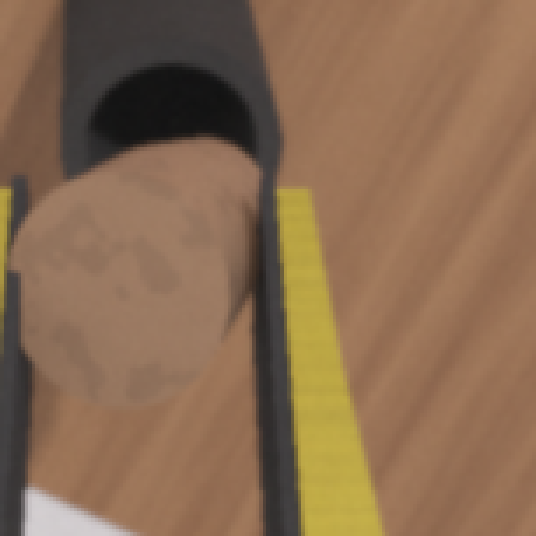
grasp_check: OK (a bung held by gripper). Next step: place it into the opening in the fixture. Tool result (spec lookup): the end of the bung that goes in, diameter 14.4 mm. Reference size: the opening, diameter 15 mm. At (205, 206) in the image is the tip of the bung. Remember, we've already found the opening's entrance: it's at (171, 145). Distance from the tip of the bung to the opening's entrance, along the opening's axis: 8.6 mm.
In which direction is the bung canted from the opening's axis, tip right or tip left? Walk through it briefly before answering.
Tip at (205, 206)
20 mm back along its center line: (148, 259)
If it were straight, that would be at (223, 335)
The difference has a component of 64.8 px left
At about 14.1 px/mm, that's 64.8 / 14.1 = 4.6 mm
Its back end leans asin(4.6 / 20) = 13° that way, so its tip points right
Final answer: Right
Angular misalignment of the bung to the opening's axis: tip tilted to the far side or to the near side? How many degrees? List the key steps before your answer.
Tip at (205, 206)
20 mm back along its center line: (148, 259)
If it were straight, that would be at (223, 335)
The difference has a component of 74.9 px to the near side
At about 13.03 px/mm, that's 74.9 / 13.03 = 5.7 mm
Its back end leans asin(5.7 / 20) = 17° that way, so its tip points to the far side
Final answer: 17 deg to the far side
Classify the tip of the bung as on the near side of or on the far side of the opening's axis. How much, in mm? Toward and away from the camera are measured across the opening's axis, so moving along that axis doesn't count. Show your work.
Tip at (205, 206), opening at (171, 145)
Gap along the axis ≈ 8.6 mm
Pushed straight in, it lands at (198, 161)
Its miss has a component of 18.9 px to the far side
Scale that way ≈ 10.91 px/mm
Offset = 18.9 / 10.91 = 1.7 mm
Final answer: 1.7 mm to the far side
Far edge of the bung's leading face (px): (209, 274)
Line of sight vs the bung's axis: 16 deg
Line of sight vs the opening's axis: 24 deg
